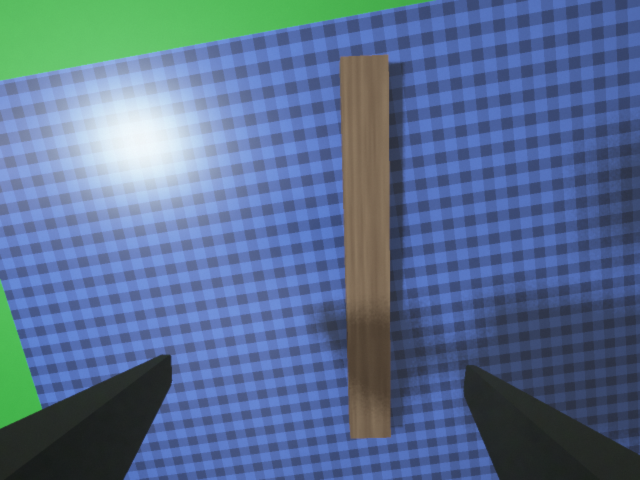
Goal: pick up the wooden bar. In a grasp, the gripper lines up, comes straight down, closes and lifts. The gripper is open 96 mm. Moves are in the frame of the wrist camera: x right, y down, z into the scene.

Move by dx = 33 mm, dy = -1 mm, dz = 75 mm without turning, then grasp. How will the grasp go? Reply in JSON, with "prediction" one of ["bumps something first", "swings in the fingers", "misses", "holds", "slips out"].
{"prediction": "holds"}
